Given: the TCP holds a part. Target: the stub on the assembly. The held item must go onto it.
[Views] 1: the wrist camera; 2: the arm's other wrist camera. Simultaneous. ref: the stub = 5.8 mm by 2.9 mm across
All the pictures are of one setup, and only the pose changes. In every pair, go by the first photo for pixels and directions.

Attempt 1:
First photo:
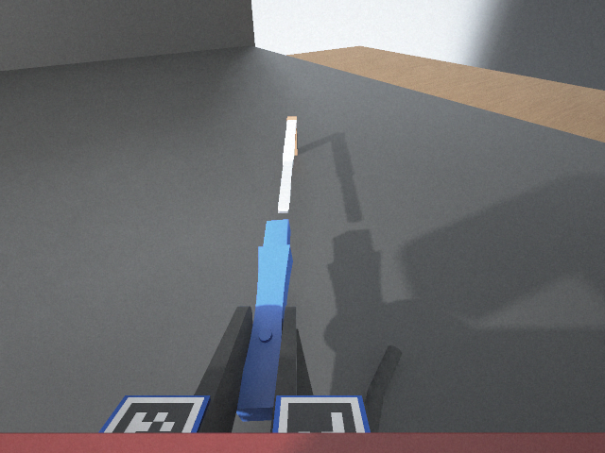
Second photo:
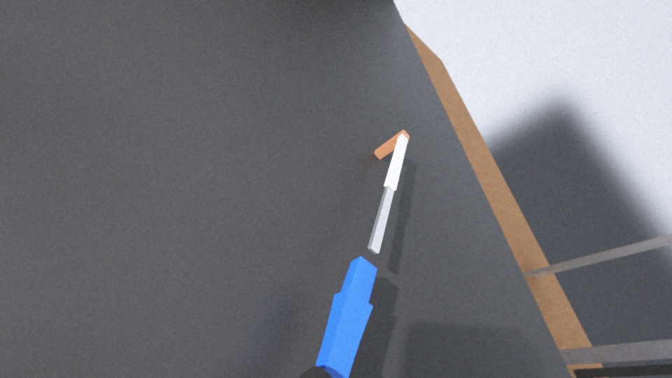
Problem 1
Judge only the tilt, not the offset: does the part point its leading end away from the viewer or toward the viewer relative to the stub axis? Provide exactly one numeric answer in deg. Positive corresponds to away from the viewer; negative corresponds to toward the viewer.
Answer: -2
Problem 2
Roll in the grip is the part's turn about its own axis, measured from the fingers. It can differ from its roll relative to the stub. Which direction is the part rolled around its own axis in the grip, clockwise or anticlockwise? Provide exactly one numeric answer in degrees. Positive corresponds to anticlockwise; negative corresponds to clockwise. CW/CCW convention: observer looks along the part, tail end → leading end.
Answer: 6
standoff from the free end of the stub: 10 mm

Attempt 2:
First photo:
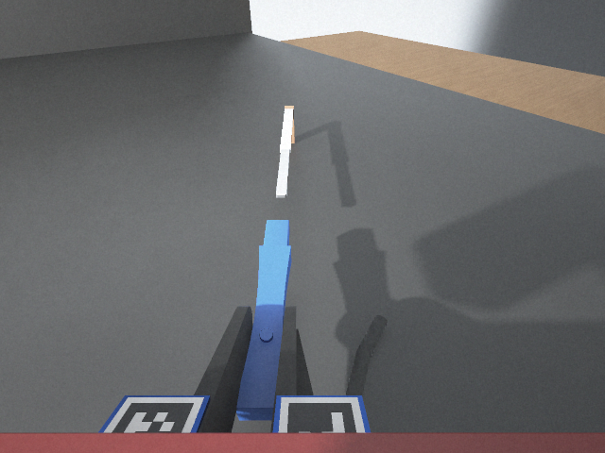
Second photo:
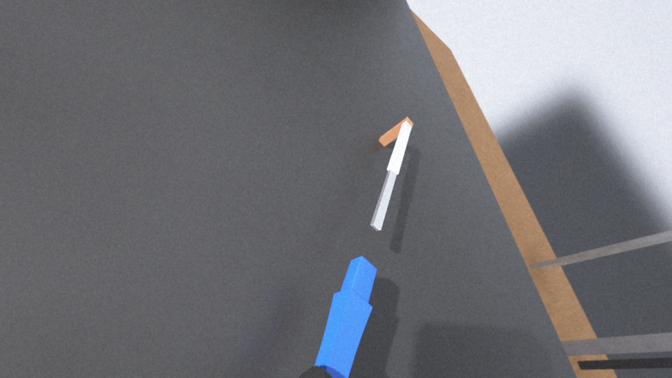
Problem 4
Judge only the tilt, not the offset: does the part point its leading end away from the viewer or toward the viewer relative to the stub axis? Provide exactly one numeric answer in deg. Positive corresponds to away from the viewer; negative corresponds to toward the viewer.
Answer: 0
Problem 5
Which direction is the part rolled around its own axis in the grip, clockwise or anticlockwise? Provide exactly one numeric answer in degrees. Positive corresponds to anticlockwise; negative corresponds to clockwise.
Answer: 0
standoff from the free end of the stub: 25 mm

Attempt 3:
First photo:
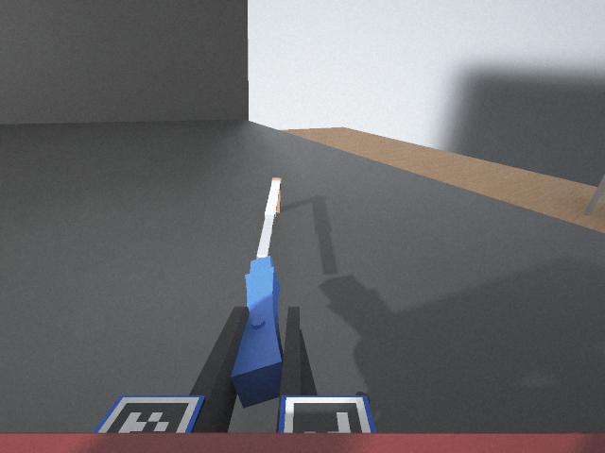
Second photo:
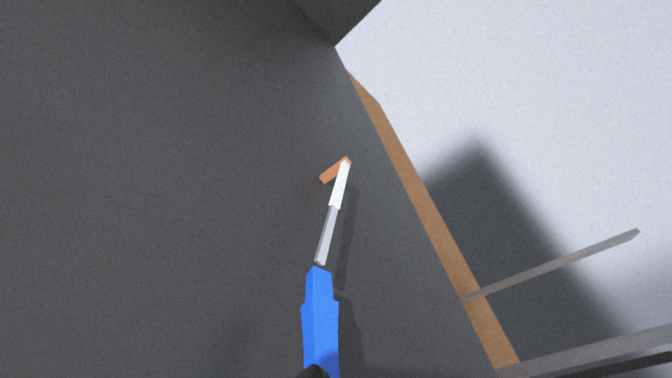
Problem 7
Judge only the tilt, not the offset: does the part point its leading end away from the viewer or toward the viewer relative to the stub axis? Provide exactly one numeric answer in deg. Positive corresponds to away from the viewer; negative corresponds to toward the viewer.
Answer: 12
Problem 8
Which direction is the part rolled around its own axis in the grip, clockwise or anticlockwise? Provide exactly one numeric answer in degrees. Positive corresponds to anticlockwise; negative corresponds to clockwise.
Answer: 15
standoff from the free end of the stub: 7 mm

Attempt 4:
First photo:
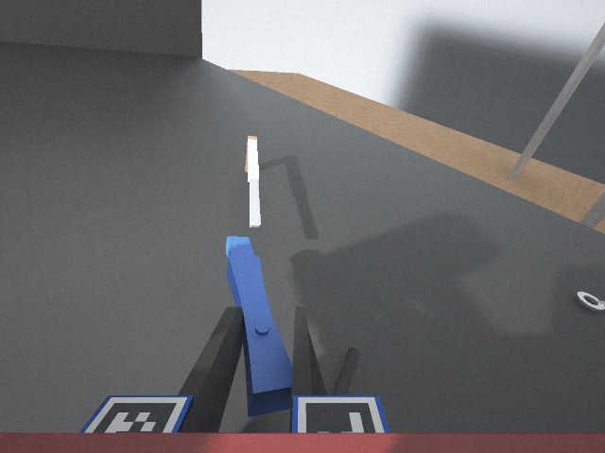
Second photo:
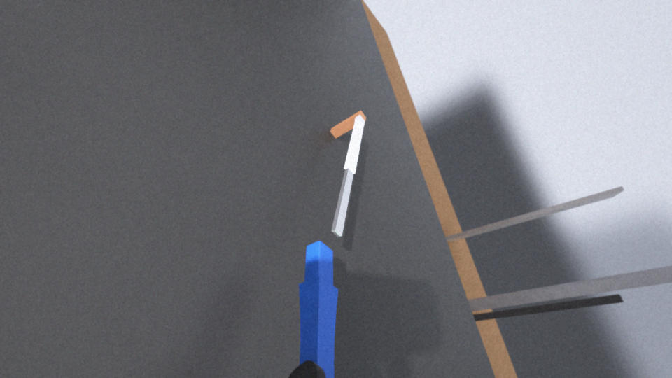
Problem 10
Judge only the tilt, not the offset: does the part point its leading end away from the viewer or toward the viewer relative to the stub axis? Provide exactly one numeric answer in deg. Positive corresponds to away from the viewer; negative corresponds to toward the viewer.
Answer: 6
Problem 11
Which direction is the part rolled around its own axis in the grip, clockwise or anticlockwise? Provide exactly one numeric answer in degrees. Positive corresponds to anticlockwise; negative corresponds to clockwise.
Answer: -13
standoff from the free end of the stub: 16 mm
